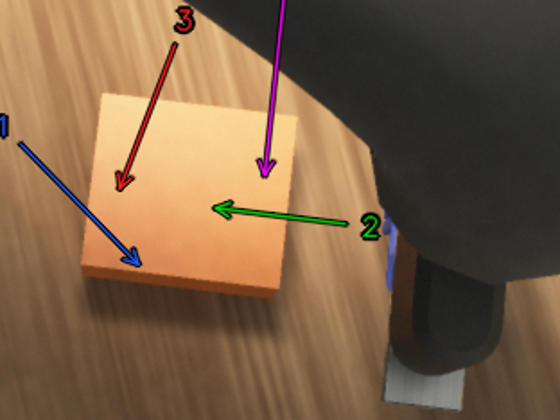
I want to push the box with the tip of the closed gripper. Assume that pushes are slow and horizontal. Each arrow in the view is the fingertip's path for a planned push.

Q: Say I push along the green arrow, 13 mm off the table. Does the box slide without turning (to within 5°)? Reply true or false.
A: true
